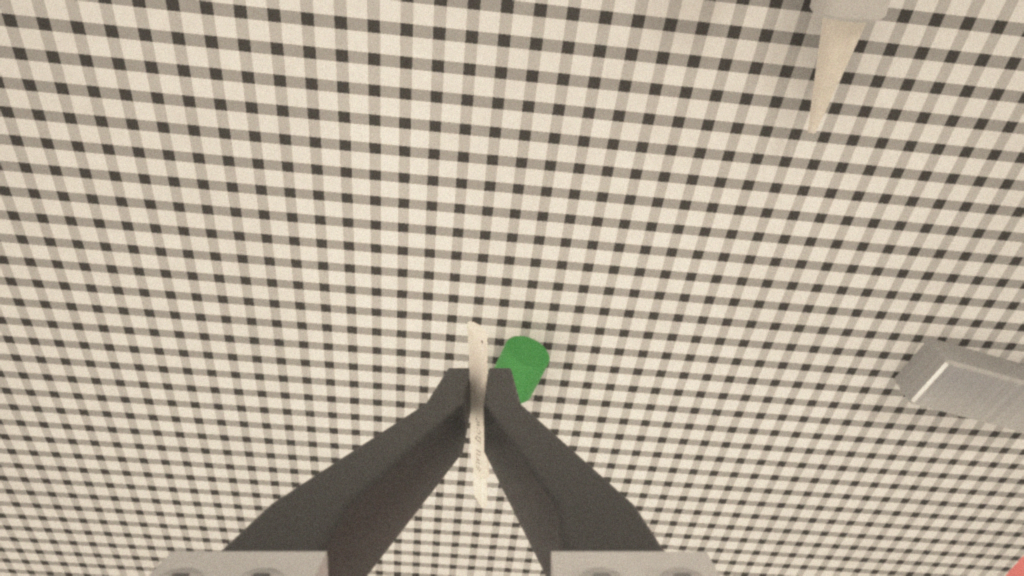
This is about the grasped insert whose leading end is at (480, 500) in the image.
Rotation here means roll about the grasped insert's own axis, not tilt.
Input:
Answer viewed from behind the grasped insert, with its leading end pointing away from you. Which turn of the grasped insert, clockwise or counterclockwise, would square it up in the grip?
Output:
Clockwise
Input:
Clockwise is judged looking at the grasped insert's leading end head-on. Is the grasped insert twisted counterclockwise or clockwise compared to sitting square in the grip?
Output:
Clockwise
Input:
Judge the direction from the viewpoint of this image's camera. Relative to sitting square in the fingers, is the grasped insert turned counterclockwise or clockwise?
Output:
Counterclockwise
